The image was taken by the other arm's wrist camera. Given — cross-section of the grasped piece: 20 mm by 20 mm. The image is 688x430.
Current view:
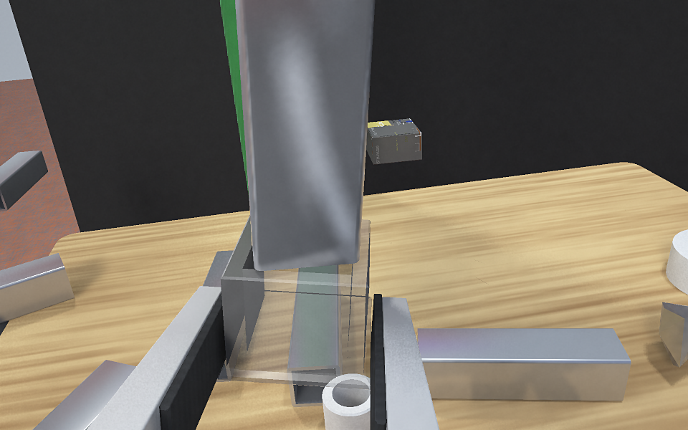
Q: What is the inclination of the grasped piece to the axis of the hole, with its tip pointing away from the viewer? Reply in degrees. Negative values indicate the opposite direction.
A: 7

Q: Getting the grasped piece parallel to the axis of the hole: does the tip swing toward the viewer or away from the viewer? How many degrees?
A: Toward, 7°

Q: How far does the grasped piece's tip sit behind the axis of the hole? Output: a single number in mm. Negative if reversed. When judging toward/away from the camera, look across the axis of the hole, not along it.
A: 0

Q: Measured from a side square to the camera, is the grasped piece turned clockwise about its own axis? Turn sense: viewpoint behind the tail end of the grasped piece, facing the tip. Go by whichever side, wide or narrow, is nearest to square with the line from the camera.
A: No

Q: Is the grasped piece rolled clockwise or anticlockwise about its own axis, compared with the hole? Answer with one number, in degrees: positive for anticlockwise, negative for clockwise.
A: 13

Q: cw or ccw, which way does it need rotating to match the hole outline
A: cw

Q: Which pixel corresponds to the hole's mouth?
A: (303, 245)

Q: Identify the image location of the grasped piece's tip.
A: (302, 236)

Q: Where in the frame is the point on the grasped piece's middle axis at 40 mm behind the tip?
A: (300, 35)

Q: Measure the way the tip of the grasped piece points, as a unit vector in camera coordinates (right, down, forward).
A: [-0.03, 0.83, 0.55]

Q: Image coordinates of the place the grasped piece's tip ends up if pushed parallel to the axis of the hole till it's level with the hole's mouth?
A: (302, 245)

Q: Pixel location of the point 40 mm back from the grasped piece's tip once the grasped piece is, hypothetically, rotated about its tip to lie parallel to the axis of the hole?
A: (303, 28)
